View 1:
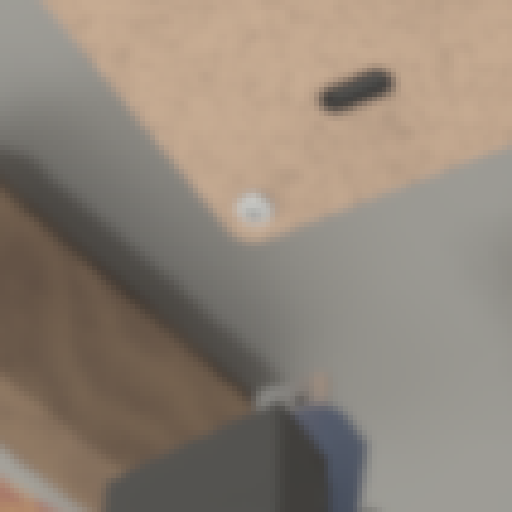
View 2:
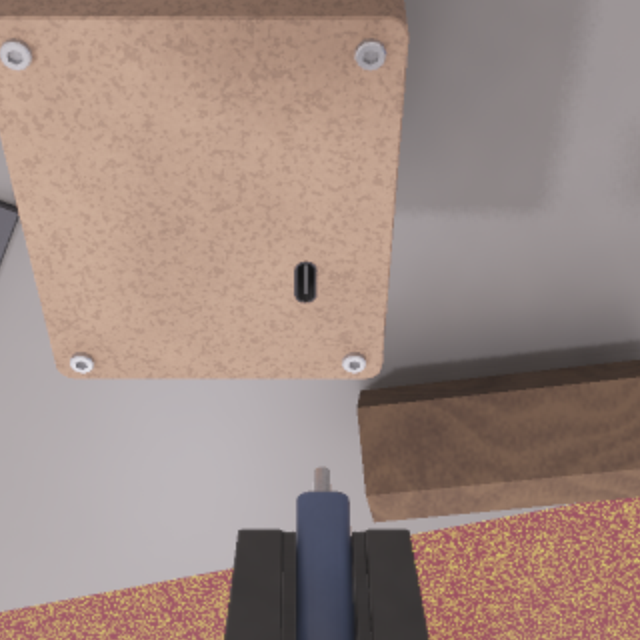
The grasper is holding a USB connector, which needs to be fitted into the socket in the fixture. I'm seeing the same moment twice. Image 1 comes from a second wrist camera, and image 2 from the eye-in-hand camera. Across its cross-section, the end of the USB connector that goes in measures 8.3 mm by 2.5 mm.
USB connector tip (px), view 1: (296, 388)
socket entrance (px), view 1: (356, 91)
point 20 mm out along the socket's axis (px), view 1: (337, 207)
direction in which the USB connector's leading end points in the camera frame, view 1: [0.15, -0.67, 0.72]
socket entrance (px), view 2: (305, 282)
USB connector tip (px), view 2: (321, 482)
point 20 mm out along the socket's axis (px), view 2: (306, 363)
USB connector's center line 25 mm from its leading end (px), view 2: (324, 626)
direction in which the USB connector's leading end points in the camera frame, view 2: [0.00, -0.74, 0.67]
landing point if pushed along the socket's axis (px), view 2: (318, 296)
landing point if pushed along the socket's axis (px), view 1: (342, 115)

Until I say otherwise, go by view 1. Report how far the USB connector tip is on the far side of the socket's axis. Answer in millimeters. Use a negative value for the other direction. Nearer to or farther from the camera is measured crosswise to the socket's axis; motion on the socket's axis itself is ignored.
3.8

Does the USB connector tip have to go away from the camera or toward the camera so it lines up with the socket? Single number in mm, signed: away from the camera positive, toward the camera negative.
-3.8
